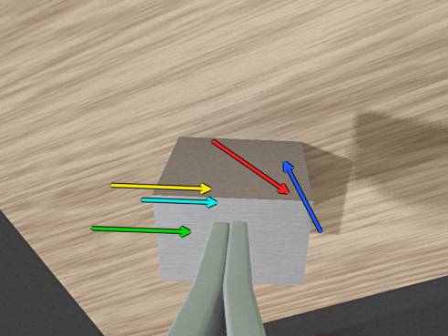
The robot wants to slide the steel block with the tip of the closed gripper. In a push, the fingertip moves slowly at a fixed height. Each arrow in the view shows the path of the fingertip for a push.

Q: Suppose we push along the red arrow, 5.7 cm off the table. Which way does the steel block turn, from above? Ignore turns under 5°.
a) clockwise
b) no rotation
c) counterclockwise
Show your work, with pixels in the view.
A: The push goes from [213, 141] to [286, 192].
In the view, it goes mostly right.
The center of mass is at [236, 205]. Projected to the push's height, it's at [234, 222].
The push's line passes above the center of mass.
Pushing right, above the center of mass, turns it clockwise.
Answer: a
